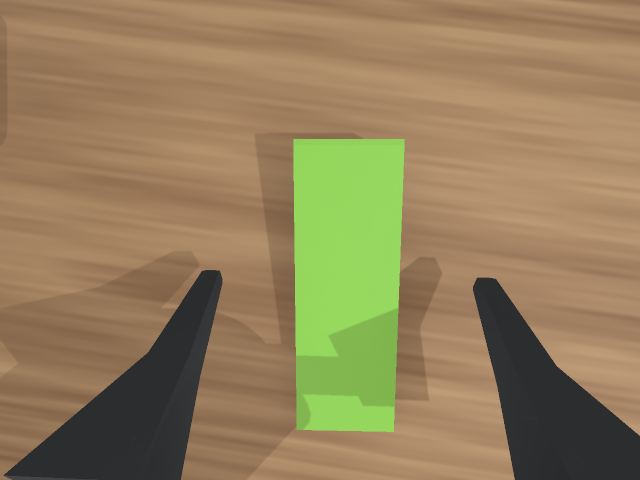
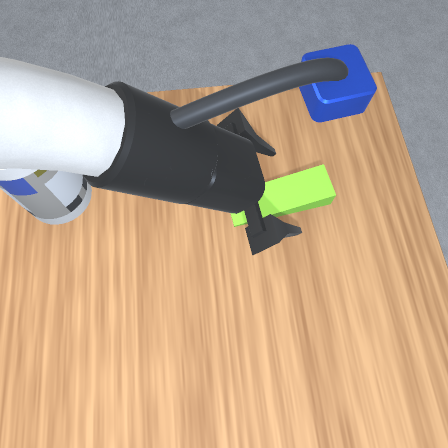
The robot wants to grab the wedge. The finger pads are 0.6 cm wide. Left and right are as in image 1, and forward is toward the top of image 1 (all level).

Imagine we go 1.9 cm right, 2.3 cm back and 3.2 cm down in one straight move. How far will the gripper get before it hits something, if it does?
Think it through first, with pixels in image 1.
Path of the gripper's tip: (346, 278) to (389, 326)
Height above the table: 1.9 cm to -1.3 cm
After 2.5 cm, a finger hits the table at (496, 316).
Answer: About 2.5 cm
